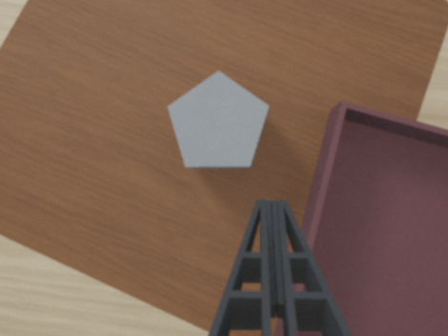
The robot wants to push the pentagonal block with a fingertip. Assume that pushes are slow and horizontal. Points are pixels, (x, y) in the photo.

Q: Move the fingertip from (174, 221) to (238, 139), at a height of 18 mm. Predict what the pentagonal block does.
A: It slides, and turns counterclockwise by about 20° (seen from above).
